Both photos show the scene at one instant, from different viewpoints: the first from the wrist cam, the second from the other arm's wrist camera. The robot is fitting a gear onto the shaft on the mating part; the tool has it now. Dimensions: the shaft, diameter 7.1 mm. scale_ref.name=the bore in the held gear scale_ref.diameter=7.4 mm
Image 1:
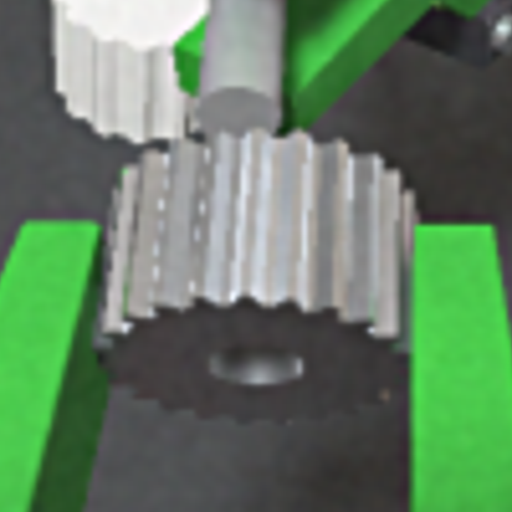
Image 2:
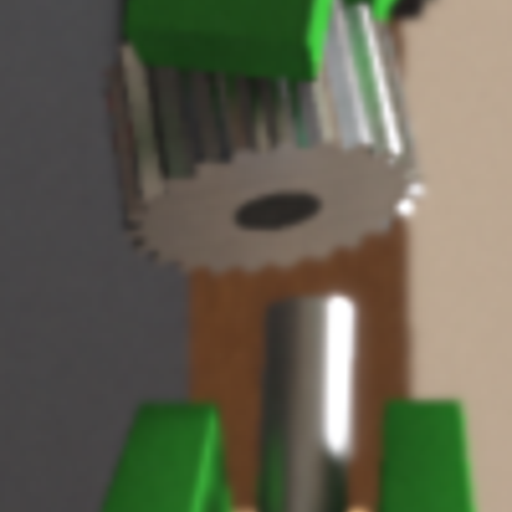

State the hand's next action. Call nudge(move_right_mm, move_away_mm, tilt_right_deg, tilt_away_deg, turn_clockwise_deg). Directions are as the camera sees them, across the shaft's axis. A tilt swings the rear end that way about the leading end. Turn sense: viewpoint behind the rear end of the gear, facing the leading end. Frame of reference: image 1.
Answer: nudge(-2.8, -2.3, 0, -12, 0)
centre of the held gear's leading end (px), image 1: (265, 206)
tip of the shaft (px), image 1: (237, 117)
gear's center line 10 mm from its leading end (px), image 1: (257, 321)
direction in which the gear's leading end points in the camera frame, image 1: [0.01, -0.81, 0.59]
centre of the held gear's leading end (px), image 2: (277, 211)
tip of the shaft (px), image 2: (309, 310)
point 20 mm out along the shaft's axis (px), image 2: (317, 88)
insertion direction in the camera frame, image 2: [0.00, 0.92, -0.40]
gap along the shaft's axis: 8 mm
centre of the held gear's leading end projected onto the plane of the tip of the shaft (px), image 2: (273, 301)
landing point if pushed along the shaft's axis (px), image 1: (269, 138)
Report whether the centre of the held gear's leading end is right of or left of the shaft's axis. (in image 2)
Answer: left
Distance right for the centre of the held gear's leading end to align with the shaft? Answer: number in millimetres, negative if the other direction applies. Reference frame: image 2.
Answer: 3
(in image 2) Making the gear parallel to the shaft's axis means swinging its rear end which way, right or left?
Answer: right
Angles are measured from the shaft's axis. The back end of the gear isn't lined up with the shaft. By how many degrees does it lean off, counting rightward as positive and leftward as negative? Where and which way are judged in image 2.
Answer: -12°
